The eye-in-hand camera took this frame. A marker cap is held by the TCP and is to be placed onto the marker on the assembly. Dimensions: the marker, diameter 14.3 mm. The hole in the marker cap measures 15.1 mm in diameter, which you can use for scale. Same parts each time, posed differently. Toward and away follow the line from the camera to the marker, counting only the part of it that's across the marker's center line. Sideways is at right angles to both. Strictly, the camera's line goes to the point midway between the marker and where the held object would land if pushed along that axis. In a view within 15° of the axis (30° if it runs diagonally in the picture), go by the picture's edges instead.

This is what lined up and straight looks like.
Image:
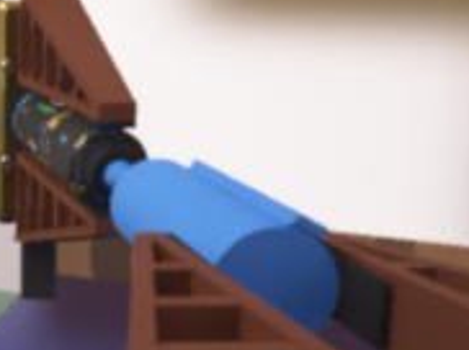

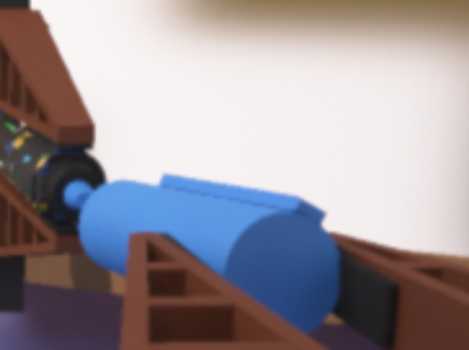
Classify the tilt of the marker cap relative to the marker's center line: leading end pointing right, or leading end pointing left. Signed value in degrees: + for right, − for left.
-8
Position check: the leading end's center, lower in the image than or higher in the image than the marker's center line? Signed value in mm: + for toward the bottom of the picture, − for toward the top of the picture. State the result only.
-2
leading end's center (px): (122, 225)
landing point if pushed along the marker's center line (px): (84, 194)

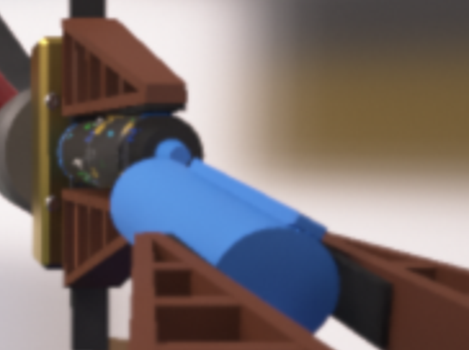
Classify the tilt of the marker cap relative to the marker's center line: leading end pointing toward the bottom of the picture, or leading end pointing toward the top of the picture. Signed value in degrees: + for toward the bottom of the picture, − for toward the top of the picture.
-10
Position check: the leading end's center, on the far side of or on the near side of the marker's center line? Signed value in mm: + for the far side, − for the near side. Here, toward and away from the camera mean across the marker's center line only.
-5
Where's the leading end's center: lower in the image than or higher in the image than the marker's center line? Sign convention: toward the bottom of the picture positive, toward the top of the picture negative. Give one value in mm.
10
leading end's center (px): (156, 203)
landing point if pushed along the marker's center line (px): (149, 201)

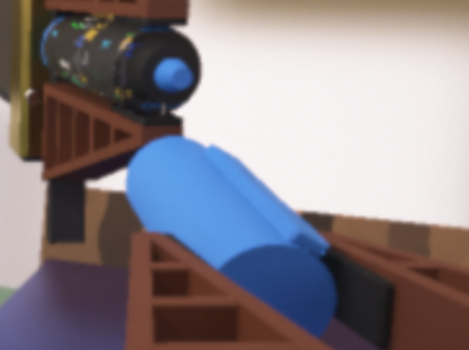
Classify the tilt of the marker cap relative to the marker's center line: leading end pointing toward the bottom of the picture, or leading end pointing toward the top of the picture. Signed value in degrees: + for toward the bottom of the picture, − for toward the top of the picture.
-9
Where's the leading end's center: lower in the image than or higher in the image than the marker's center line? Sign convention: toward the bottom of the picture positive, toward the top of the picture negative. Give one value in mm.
20
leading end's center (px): (172, 180)
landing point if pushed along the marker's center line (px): (165, 175)

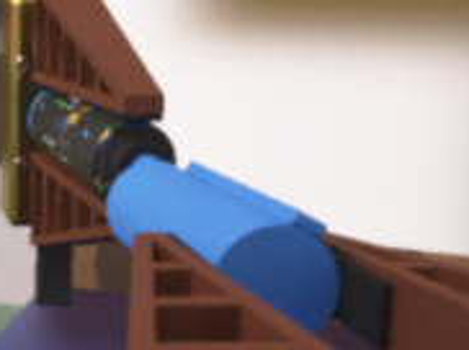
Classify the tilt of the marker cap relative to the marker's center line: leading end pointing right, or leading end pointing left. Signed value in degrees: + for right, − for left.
-1
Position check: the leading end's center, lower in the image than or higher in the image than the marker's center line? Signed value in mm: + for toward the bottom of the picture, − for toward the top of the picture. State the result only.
4
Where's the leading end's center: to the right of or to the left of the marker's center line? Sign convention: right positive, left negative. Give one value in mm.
-4
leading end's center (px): (152, 205)
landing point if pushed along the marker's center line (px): (136, 195)
